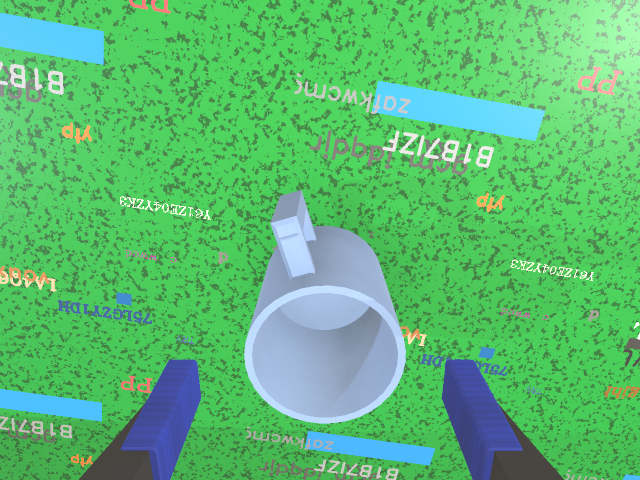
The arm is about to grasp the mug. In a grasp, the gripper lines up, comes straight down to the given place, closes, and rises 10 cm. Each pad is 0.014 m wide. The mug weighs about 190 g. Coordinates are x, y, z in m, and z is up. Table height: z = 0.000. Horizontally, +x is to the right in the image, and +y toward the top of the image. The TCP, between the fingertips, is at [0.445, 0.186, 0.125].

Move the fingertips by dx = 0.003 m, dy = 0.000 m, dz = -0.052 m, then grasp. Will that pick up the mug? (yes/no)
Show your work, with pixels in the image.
Open fingertips: [235, 306] and [419, 306]
Their height above the table: 0.073 m
Way in: clear.
The fingers overlap it by 0.010 m from their tips.
Width at the pads: 0.065 m
Once gripped, the pads press on it about 20° from head-on.
Weight: about 190 g
Center of mass: [321, 298], 0.015 m horizontally from the middle of where it's gripped
The pads can hold that.
Answer: yes

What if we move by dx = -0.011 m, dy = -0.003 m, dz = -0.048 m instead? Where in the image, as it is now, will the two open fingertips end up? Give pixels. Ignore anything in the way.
[202, 318] and [389, 318]

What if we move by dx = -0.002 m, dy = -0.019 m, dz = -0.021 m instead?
[212, 387] and [421, 387]

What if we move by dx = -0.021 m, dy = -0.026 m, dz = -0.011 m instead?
[158, 418] and [375, 419]

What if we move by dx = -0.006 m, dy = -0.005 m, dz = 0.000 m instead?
[183, 392] and [424, 392]

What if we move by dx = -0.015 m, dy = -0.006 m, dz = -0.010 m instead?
[168, 377] and [394, 377]

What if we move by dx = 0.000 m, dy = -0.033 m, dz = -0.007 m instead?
[212, 441] and [430, 441]

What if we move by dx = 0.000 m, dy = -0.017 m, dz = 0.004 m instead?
[200, 428] and [441, 428]
